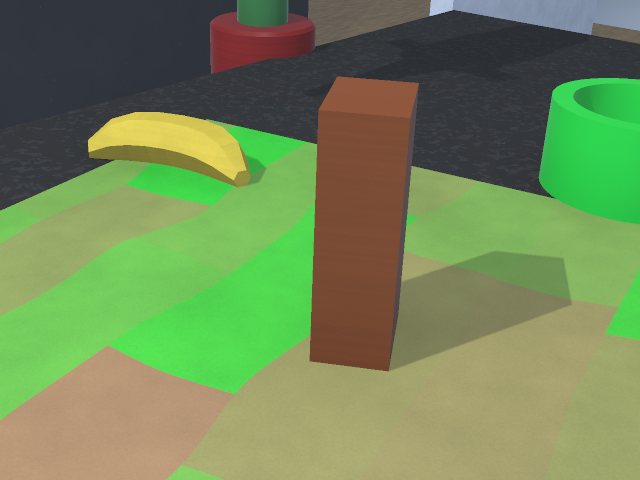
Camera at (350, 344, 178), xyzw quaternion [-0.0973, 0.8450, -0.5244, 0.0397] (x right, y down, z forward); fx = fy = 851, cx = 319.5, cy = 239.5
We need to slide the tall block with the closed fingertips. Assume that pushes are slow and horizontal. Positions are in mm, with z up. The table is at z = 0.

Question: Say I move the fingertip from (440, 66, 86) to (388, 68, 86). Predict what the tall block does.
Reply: It starts to tip over.

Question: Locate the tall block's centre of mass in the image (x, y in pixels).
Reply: (363, 224)
